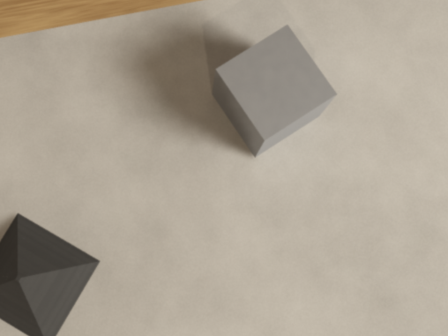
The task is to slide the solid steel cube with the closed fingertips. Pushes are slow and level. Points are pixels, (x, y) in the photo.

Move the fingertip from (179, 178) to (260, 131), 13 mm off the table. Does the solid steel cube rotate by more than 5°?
Yes.
